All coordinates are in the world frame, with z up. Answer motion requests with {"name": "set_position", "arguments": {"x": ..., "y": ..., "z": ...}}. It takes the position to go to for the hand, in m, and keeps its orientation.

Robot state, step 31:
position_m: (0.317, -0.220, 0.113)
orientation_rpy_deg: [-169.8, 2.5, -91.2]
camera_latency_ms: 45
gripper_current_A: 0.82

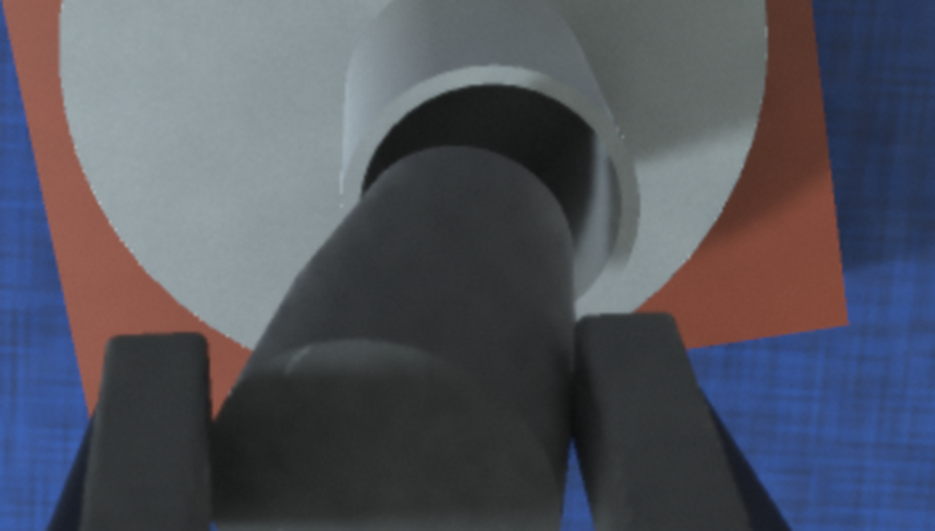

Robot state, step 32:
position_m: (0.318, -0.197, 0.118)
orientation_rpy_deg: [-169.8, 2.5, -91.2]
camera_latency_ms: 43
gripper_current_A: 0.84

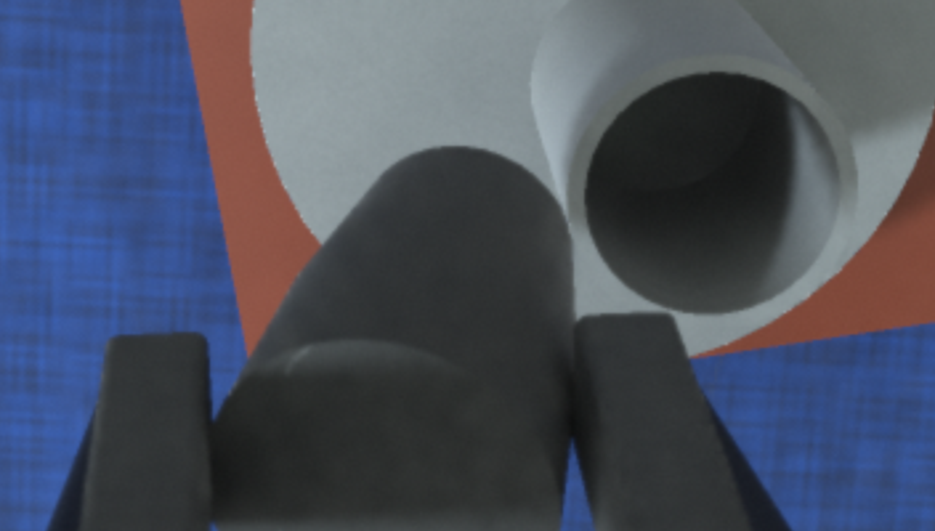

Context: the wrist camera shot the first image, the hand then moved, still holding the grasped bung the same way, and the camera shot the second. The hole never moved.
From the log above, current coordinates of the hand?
(0.318, -0.197, 0.118)
